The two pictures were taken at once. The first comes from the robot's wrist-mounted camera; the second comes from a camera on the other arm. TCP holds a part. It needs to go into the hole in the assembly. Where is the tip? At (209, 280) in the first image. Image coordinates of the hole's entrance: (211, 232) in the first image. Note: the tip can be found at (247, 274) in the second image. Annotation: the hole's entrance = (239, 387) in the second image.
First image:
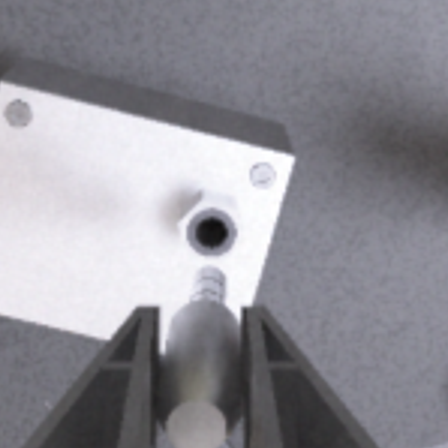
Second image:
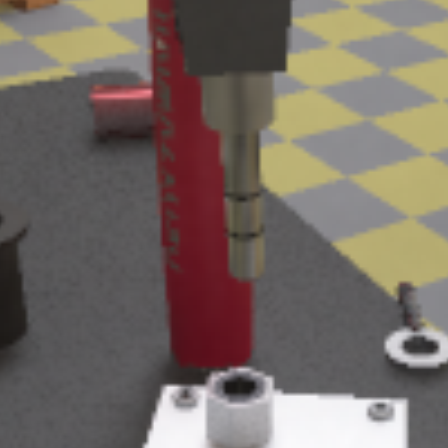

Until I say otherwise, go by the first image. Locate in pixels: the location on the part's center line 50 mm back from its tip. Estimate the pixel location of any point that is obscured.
(200, 381)

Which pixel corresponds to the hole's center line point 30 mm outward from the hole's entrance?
(213, 280)

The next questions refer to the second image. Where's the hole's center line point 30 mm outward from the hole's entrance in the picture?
(236, 247)

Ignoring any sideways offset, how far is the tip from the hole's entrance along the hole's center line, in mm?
24.7 mm

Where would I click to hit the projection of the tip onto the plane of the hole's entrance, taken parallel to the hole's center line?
(249, 388)

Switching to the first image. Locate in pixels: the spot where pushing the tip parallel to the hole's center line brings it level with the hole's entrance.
(208, 241)

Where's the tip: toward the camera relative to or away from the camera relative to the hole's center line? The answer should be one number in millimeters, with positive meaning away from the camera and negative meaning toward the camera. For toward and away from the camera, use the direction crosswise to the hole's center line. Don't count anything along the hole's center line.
1.7

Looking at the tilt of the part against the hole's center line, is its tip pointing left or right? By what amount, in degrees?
Right, 2°

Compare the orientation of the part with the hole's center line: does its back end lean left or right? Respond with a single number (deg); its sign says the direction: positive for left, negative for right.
2

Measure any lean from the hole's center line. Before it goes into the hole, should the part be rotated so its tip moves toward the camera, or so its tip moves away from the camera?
It should be rotated so its tip moves toward the camera.

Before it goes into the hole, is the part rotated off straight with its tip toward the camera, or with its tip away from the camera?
It's rotated with its tip away from the camera.

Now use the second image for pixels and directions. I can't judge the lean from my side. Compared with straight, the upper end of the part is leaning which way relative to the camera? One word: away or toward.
toward
